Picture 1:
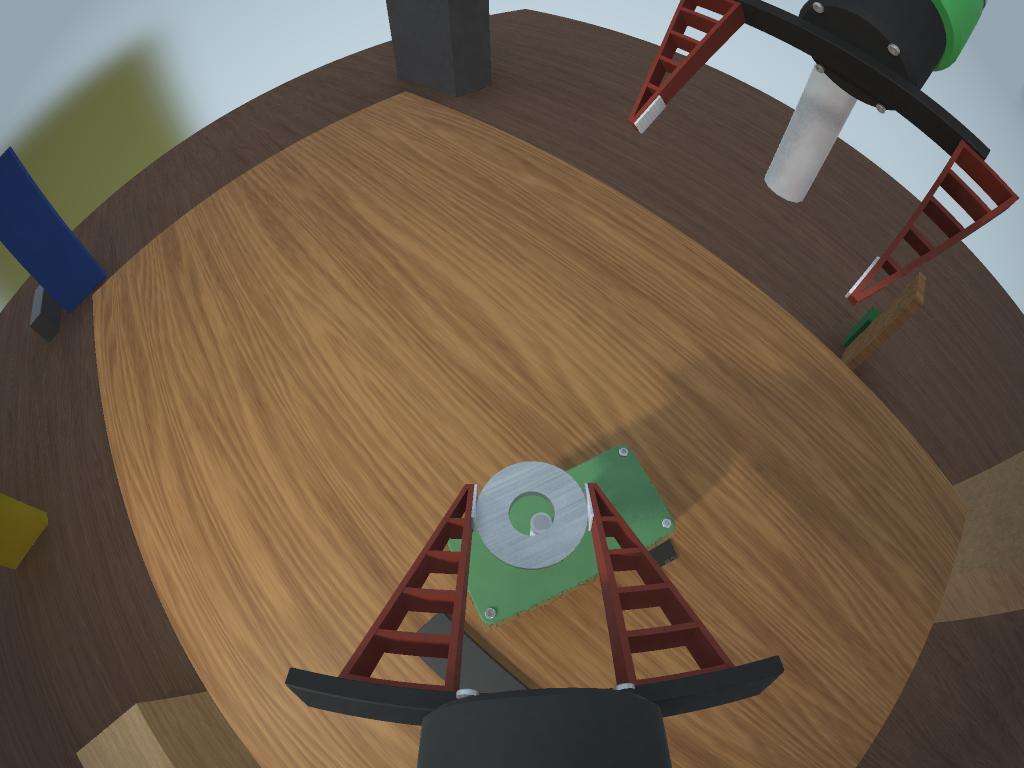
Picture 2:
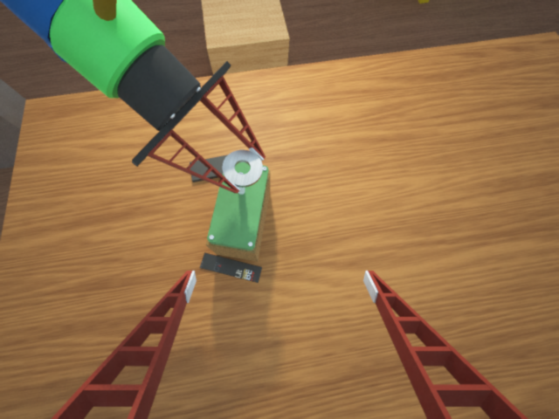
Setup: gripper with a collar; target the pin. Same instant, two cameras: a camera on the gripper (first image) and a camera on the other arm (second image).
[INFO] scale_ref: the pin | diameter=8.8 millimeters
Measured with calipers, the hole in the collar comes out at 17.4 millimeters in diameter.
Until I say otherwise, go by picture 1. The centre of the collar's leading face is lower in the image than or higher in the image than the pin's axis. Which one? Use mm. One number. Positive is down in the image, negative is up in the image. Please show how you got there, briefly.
Leading end at [531, 516], pin at [541, 522]
Gap along the axis ≈ 8.8 mm
Pushed straight on, it lands at [531, 521]
Its miss has a component of 0.7 px up in the image
Scale that way ≈ 2.36 px/mm
Offset = 0.7 / 2.36 = 0.3 mm
Final answer: -0.3
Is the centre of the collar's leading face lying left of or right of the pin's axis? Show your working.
Leading end at [531, 516], pin at [541, 522]
Gap along the axis ≈ 8.8 mm
Pushed straight on, it lands at [531, 521]
Its miss has a component of 9.7 px left
Scale that way ≈ 2.46 px/mm
Offset = 9.7 / 2.46 = 3.9 mm
Final answer: Left
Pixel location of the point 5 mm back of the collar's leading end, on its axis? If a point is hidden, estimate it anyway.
[531, 513]
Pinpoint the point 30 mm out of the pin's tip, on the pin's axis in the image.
[543, 502]
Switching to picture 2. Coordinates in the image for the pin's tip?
[240, 175]
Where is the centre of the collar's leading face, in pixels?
[242, 169]
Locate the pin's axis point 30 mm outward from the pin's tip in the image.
[239, 162]
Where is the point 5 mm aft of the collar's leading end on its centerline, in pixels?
[242, 167]
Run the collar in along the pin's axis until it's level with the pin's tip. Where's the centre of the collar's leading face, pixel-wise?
[242, 173]
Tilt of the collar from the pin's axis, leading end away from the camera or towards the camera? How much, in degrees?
Towards, 1°
